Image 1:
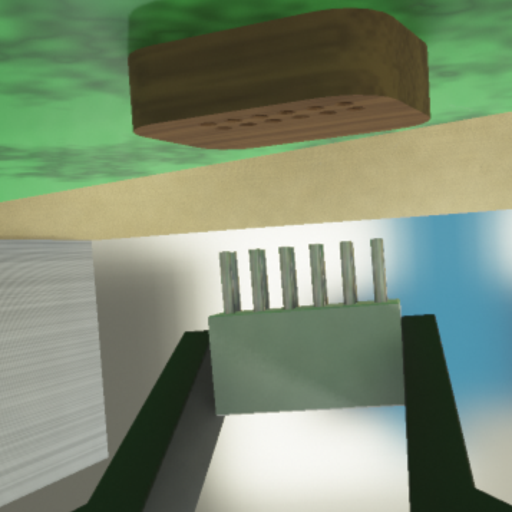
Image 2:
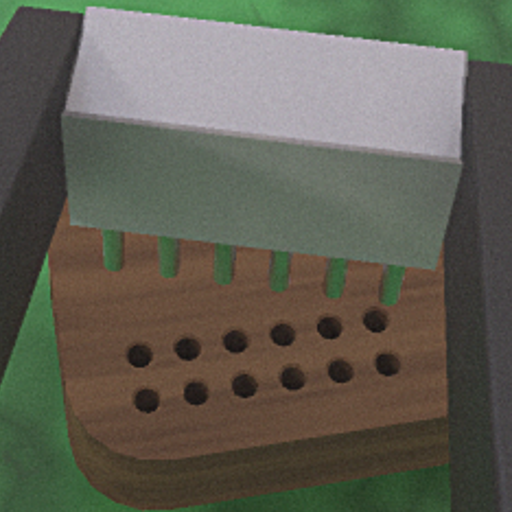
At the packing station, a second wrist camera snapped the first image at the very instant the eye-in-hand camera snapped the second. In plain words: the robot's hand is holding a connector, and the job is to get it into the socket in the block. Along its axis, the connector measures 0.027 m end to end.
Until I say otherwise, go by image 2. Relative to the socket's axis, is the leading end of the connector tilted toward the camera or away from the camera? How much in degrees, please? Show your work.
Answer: If it were straight, the connector would be seen about 31° from end-on
It's seen about 31° from end-on
Its back end leans 31 - 31 = 0°
Answer: 0 degrees
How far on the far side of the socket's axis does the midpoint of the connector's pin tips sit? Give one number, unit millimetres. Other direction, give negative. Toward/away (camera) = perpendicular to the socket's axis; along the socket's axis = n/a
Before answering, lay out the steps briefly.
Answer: Image 2: leading end at [254, 255], socket at [264, 358]
Image 1: leading end at [301, 245], socket at [279, 116]
Let g be the gap along the axis, d the offset away from image 2's camera, and s the offset to the right in image 2
s ≈ -2.5 mm
In image 2 it looks 9.2 mm out along the axis: 0.46 g + 0.89 d + 0.01 s = 9.2
In image 1 it looks 21.1 mm out along the axis: 0.98 g + 0.18 d + 0.03 s = 21.1
Solving: g = 21.8 mm, d = -0.9 mm
Answer: -0.9
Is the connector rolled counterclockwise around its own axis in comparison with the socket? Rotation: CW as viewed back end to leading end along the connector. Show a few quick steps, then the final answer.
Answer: Across its leading end, its midline runs from [119, 238] to [389, 272]
Matched to the socket, that would run from [118, 275] to [386, 235]
So it's rolled about 18° clockwise
Answer: No
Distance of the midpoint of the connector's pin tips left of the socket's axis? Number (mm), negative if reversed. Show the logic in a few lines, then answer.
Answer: Leading end at [254, 255], socket at [264, 358]
Gap along the axis ≈ 21.7 mm
Pushed straight in, it lands at [239, 363]
Its miss has a component of 23.7 px left
Scale that way ≈ 9.62 px/mm
Offset = 23.7 / 9.62 = 2.5 mm
Answer: 2.5
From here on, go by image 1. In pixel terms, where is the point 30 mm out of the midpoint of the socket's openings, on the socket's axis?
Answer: [290, 294]
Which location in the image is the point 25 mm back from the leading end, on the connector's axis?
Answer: [313, 391]
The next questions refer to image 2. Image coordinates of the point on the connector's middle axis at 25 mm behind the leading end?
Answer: [267, 96]
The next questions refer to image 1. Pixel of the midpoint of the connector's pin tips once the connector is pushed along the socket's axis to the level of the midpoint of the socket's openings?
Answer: [293, 114]
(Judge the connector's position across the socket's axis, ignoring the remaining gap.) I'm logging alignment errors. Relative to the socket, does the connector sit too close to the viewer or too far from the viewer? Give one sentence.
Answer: It sits too close to the viewer.
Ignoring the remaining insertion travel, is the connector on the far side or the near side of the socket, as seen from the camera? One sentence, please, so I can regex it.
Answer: It is on the near side.
